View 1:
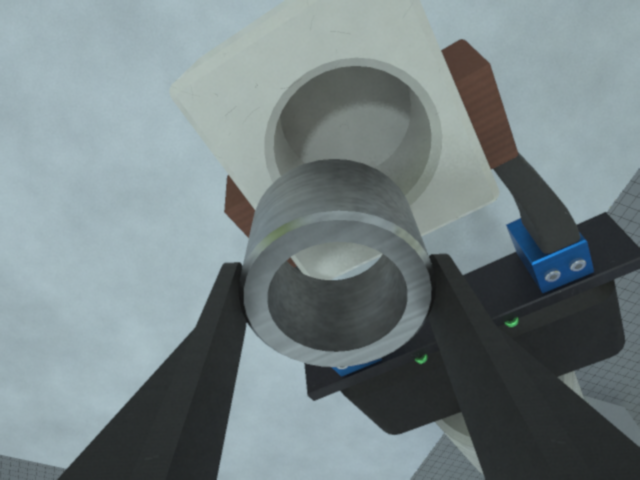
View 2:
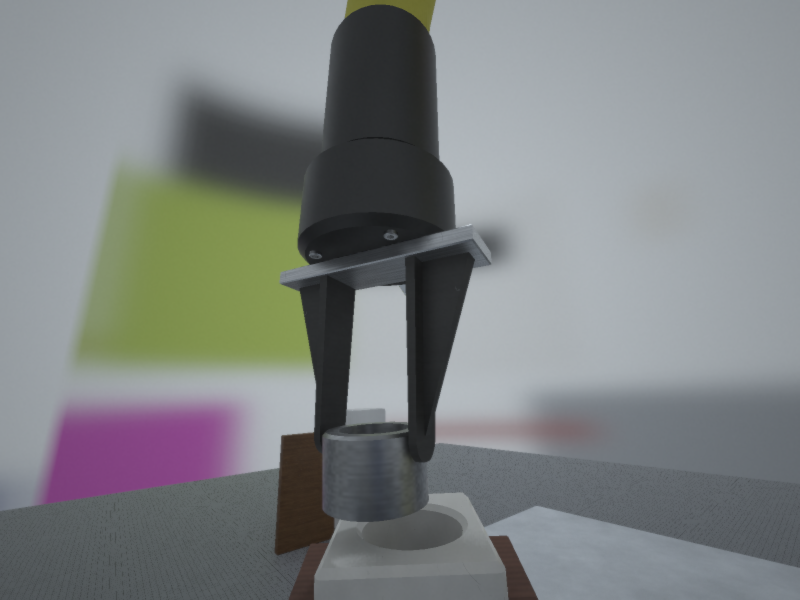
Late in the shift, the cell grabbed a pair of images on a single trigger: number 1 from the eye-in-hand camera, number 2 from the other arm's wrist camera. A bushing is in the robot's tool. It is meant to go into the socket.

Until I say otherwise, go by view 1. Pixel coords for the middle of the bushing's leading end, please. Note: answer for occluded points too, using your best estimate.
[332, 234]
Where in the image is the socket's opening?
[353, 151]
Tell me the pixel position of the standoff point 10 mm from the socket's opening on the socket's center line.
[356, 168]
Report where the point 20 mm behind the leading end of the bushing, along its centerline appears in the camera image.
[336, 289]
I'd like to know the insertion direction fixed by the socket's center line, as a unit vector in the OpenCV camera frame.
[-0.02, -0.53, 0.85]
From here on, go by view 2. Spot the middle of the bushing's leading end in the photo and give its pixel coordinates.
[376, 500]
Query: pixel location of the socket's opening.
[411, 522]
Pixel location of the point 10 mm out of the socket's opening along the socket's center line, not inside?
[410, 492]
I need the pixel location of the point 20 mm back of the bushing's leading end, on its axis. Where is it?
[374, 438]
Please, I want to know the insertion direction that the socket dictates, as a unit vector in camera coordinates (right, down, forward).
[0.04, 0.97, -0.22]
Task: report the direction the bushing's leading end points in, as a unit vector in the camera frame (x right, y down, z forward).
[0.05, 0.97, -0.22]
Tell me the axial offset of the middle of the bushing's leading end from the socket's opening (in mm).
11.4 mm
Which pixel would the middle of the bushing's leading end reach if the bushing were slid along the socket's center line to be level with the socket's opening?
[377, 537]
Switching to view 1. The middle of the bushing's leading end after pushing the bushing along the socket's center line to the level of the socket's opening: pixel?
[330, 210]
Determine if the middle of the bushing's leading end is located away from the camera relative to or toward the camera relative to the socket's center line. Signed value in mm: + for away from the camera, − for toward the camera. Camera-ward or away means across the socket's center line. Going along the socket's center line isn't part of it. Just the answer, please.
14.4
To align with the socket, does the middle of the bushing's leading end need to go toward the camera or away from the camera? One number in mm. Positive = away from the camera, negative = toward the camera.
-14.4
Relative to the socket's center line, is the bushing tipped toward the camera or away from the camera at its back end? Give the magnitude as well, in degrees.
0°
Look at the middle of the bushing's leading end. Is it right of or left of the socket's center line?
Left
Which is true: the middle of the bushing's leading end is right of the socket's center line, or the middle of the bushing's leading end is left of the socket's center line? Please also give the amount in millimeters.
Left, 7.1 mm
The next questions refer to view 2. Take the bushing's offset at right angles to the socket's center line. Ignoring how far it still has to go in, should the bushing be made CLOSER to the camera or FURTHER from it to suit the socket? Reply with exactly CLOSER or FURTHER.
FURTHER
